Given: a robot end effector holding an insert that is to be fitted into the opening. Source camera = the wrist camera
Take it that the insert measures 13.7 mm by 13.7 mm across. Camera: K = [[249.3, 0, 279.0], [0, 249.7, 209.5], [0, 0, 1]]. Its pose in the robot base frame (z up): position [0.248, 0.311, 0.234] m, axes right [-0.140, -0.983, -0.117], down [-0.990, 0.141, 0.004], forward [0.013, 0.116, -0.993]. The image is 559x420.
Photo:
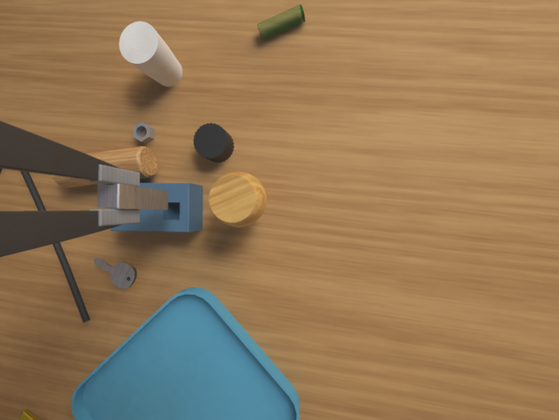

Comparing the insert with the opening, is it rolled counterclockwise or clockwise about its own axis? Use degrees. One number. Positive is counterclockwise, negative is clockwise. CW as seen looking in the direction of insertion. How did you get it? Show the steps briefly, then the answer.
Across its tip, its midline runs from [159, 208] to [160, 192]
Matched to the opening, that would run from [159, 208] to [160, 192]
So it's rolled about 0°
Final answer: 0

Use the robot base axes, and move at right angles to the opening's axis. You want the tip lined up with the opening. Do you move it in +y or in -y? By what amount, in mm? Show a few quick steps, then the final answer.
Move down in the image ≈ 8.3 mm, along [-0.99, 0.16, 0.00]
Move away from the camera ≈ 6.4 mm, along [0.16, 0.99, 0.00]
y: 8.3 × 0.16 + 6.4 × 0.99 = 7.7 mm
Final answer: +y, 7.7 mm

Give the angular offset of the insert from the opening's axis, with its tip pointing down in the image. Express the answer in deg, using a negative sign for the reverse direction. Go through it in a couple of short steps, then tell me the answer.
Tip at [160, 200]
30 mm back along its center line: [129, 197]
If it were straight, that would be at [131, 198]
The difference has a component of 0.9 px up in the image
At about 1.63 px/mm, that's 0.9 / 1.63 = 0.6 mm
Its back end leans asin(0.6 / 30) = 1° that way, so its tip points down in the image
Final answer: 1

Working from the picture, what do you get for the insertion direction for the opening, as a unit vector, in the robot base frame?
[0.00, 0.00, -1.00]

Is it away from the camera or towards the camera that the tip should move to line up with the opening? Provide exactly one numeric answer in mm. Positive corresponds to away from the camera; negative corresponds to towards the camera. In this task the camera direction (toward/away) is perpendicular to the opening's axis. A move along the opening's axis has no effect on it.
6.4

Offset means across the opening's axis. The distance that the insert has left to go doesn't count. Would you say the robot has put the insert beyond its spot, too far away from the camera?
No

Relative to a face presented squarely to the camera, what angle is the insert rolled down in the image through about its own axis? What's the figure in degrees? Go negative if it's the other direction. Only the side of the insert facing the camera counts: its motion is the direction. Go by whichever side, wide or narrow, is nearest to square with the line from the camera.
-4

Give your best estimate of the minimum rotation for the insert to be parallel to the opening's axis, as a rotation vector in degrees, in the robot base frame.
[2, -1, 0]

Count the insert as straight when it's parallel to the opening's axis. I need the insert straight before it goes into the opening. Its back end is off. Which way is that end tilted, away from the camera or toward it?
Away from the camera.

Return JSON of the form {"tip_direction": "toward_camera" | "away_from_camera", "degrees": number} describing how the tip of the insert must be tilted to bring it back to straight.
{"tip_direction": "away_from_camera", "degrees": 2}
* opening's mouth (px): [171, 211]
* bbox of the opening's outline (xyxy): [162, 202, 179, 220]
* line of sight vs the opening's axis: 30 deg
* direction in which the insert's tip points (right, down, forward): [0.15, 0.02, 0.99]
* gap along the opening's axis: 26.4 mm
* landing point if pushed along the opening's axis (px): [178, 201]
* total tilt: 2 deg
